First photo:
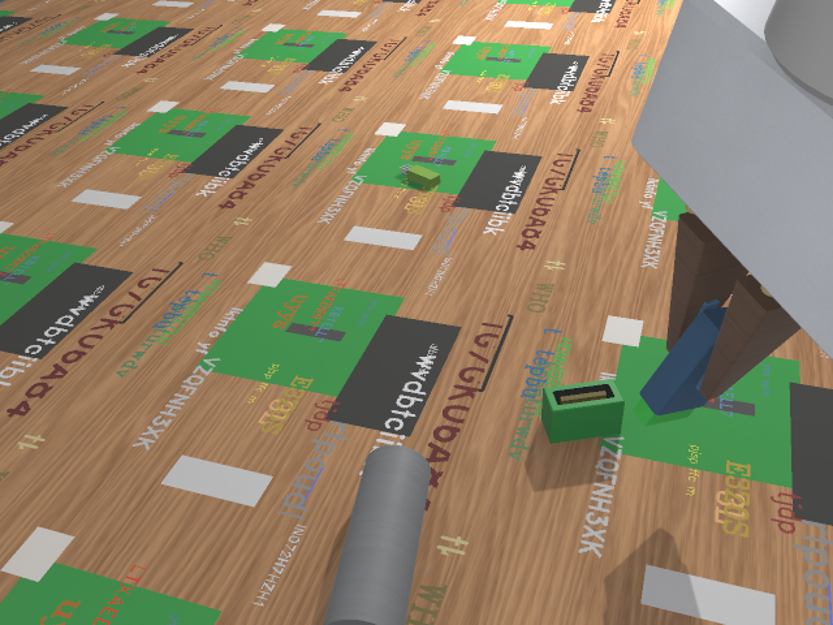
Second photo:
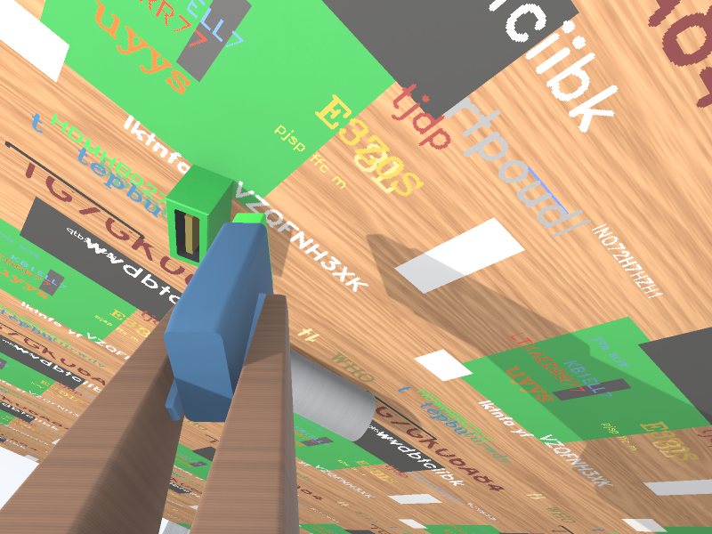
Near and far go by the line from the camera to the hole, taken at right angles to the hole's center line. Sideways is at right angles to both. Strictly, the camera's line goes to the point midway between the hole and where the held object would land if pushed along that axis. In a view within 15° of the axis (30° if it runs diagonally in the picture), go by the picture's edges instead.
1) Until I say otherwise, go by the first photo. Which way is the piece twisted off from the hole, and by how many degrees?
Counterclockwise, 18°
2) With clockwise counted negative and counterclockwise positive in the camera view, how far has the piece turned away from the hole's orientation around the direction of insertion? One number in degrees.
+18°
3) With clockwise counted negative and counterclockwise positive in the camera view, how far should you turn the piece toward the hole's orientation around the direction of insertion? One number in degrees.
-18°
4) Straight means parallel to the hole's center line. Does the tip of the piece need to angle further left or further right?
Further right
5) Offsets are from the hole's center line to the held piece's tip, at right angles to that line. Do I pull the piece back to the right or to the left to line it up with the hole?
left
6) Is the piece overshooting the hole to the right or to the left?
right
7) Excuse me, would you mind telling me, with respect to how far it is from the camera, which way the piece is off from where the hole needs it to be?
Too near the camera
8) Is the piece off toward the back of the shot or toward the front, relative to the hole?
Toward the front
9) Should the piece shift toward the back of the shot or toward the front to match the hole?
Toward the back
